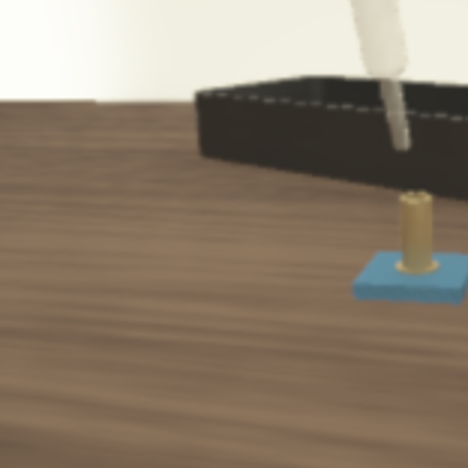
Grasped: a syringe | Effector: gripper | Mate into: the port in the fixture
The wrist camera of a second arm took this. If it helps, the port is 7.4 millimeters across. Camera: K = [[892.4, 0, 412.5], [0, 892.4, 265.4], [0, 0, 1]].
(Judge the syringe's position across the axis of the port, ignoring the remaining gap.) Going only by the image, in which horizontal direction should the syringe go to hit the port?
Rightward
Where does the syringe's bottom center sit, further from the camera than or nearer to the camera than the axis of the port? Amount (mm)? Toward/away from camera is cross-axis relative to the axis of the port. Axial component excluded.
Can't tell exactly from this view: somewhere between 10.0 mm nearer and 7.0 mm further. A closer look or another angle would help.
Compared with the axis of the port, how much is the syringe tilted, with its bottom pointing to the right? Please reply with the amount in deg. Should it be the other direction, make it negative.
9.3
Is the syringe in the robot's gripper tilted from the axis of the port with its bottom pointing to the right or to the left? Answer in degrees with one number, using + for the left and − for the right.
-9.3
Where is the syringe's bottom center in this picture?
[402, 147]
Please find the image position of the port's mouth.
[415, 196]
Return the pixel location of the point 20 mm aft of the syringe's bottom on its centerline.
[389, 83]
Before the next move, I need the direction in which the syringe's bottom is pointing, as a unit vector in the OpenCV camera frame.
[0.19, 0.93, 0.33]
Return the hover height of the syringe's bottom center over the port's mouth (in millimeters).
15.4
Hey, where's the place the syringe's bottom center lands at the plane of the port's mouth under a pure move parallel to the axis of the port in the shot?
[403, 195]
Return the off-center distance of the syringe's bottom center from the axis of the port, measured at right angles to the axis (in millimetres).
4.4
